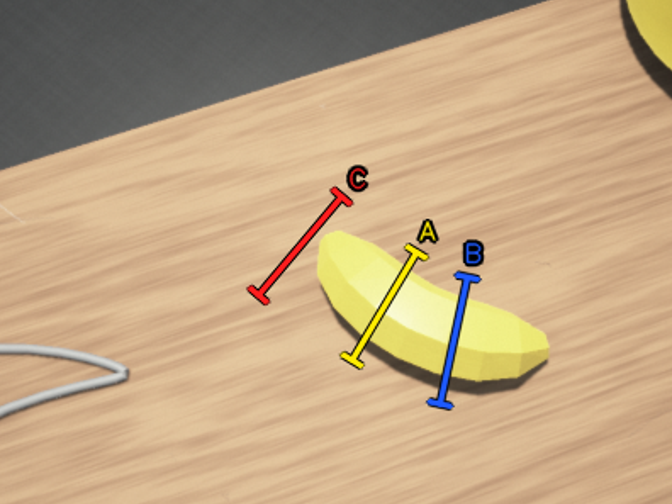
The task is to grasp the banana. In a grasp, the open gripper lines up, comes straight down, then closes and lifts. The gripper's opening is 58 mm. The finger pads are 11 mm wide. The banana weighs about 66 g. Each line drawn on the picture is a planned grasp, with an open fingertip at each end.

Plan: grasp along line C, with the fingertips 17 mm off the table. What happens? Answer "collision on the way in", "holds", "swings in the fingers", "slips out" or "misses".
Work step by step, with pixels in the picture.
Open fingertips: (258, 295) and (341, 196)
Way in: clear.
Between the pads: nothing. They close 4 mm to the side of it.
Answer: misses
